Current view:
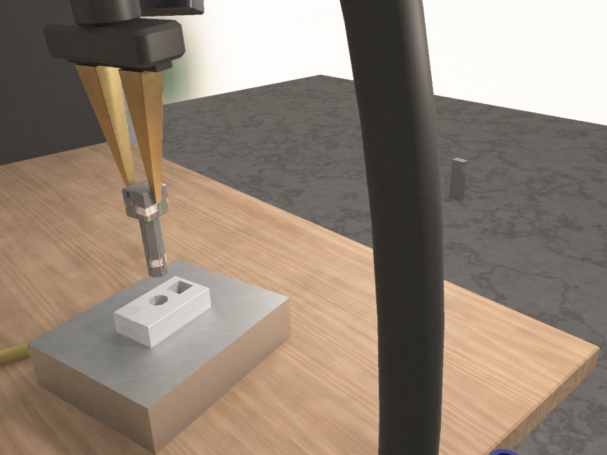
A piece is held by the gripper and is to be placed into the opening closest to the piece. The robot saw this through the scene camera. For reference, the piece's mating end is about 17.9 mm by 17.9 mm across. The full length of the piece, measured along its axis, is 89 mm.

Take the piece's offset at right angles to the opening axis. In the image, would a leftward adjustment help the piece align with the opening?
Yes

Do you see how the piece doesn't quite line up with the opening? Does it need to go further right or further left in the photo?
It needs to go further left.

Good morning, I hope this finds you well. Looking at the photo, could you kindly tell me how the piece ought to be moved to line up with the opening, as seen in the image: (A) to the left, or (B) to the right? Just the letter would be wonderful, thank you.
A

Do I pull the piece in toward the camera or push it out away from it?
Push it out away from the camera, 5.0 mm.

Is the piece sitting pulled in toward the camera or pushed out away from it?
Pulled in toward the camera, 5.0 mm.
